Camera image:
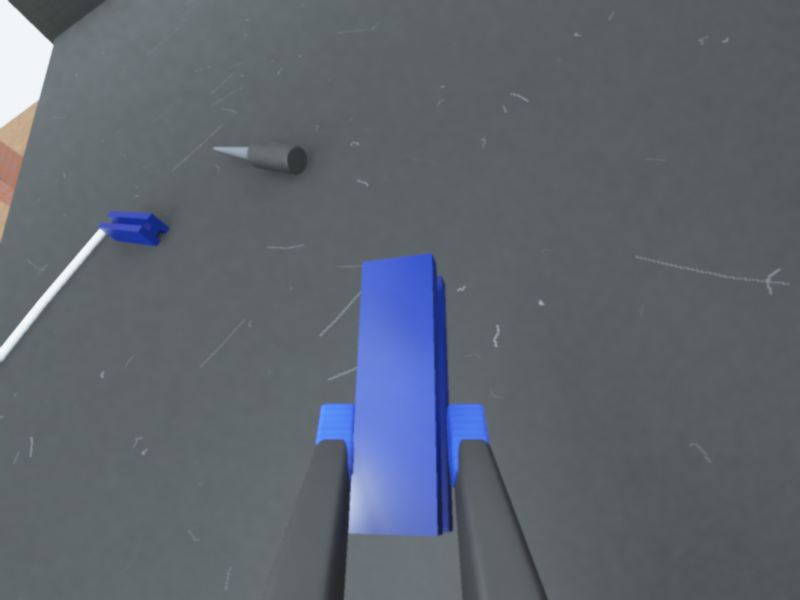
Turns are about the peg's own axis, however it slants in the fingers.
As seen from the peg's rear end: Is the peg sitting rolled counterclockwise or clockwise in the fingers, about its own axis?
Counterclockwise
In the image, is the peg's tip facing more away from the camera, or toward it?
Away
